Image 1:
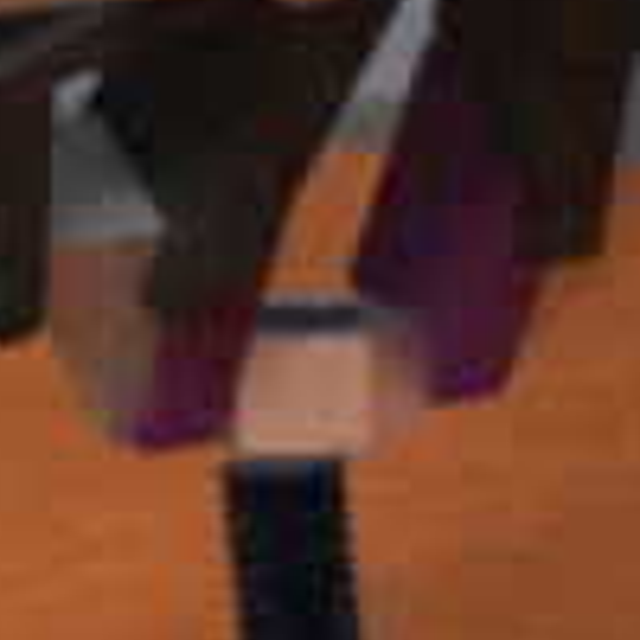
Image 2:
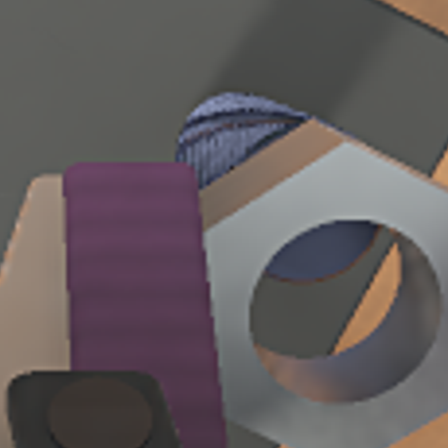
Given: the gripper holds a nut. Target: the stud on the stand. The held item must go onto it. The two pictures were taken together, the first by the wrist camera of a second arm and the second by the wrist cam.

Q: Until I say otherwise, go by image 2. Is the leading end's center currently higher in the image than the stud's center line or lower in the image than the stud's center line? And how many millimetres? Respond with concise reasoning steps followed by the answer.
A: Leading end at (311, 275), stud at (305, 205)
Gap along the axis ≈ 2.7 mm
Pushed straight on, it lands at (304, 267)
Its miss has a component of 62.3 px toward the bottom of the picture
Scale that way ≈ 16.55 px/mm
Offset = 62.3 / 16.55 = 3.8 mm
So: 3.8 mm lower
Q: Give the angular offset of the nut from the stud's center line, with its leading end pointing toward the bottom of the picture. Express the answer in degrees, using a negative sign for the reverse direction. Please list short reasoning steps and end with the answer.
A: Leading end at (311, 275)
10 mm back along its center line: (352, 320)
If it were straight, that would be at (343, 305)
The difference has a component of 15.1 px toward the bottom of the picture
At about 18.68 px/mm, that's 15.1 / 18.68 = 0.8 mm
Its tail end leans asin(0.8 / 10) = 5° that way, so its leading end points toward the top of the picture
So: -5
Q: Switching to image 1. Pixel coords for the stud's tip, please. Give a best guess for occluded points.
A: (280, 461)
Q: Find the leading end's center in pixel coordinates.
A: (301, 431)
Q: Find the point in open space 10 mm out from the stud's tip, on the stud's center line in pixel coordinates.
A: (265, 328)
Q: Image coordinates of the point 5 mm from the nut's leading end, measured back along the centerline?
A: (299, 364)
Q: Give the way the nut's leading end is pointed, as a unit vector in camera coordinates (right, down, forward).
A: [0.02, 0.97, 0.26]
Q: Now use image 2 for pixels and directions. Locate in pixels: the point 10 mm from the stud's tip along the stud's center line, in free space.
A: (336, 227)
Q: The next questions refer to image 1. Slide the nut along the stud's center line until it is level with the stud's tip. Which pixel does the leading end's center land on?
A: (304, 467)
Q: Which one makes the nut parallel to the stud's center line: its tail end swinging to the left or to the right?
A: left
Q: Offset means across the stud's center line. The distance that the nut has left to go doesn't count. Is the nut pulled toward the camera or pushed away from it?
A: pulled
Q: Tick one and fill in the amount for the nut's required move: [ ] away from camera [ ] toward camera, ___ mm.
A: Away from camera, 3.3 mm
